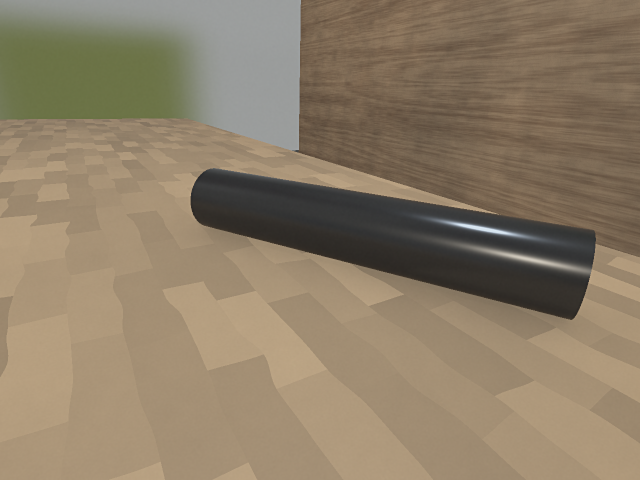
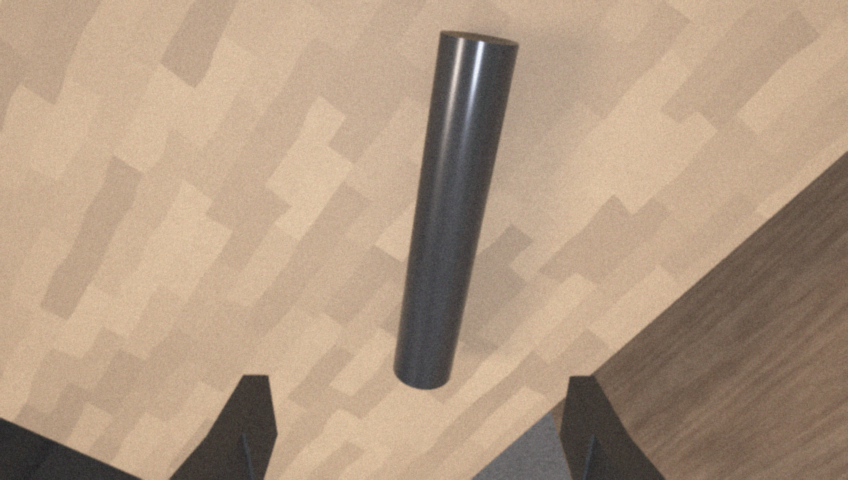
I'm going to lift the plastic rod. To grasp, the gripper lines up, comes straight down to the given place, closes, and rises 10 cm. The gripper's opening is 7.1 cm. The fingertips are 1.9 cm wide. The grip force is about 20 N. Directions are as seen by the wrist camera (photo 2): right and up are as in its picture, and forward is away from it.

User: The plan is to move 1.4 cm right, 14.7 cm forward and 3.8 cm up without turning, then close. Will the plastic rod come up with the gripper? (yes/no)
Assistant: no
